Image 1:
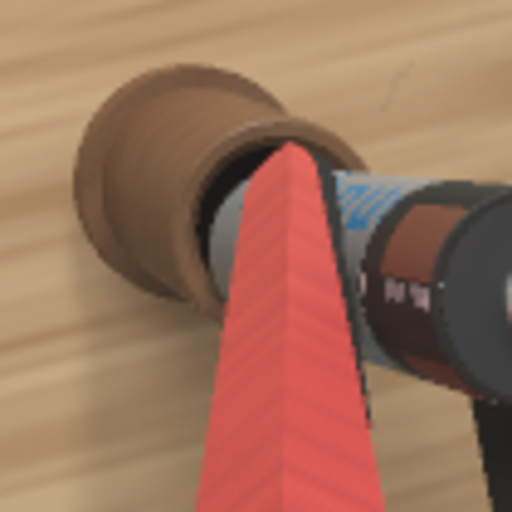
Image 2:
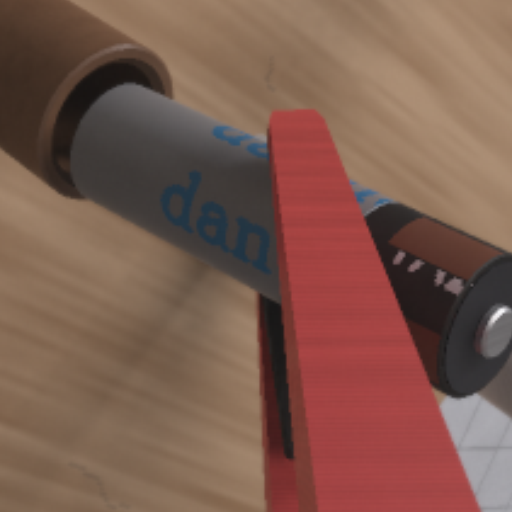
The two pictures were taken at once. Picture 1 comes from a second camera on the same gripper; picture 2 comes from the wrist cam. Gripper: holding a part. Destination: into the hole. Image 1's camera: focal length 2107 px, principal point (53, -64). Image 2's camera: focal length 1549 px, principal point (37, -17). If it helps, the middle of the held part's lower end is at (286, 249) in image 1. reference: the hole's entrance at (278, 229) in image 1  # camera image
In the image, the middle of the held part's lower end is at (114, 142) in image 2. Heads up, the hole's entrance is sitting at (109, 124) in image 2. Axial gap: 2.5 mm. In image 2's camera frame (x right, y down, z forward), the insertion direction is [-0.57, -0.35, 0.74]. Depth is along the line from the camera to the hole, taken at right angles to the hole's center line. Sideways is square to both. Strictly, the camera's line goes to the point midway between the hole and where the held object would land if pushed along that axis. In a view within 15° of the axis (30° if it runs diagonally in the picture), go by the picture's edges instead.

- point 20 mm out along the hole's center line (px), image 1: (357, 271)
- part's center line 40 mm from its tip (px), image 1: (472, 286)
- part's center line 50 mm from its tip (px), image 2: (488, 328)
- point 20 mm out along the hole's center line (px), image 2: (223, 202)
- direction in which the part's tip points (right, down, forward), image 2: [-0.65, -0.27, 0.72]
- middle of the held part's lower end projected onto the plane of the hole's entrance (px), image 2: (101, 132)
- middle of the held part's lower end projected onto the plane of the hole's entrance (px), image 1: (277, 244)

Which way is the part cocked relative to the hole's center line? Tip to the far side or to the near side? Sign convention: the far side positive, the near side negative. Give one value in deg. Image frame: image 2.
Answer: -1

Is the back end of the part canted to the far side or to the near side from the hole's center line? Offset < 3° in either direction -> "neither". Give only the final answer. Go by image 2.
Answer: neither

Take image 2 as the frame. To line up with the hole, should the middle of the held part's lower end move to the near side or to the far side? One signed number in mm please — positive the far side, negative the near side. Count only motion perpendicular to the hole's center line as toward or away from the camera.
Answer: 0.3

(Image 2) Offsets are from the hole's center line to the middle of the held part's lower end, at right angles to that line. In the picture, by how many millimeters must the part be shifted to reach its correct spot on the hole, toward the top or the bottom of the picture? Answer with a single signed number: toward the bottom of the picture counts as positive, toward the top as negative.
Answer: -1.3 mm

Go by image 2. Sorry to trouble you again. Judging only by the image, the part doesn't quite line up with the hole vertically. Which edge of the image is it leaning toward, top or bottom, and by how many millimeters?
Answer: Bottom, 1.3 mm

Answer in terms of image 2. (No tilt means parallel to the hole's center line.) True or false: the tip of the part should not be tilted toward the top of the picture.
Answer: False

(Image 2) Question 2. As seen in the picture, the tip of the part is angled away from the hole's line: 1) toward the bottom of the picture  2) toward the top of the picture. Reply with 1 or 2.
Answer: 1

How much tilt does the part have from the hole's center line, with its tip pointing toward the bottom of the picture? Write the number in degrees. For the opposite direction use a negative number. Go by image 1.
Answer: 6

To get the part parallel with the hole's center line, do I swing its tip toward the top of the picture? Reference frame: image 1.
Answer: yes
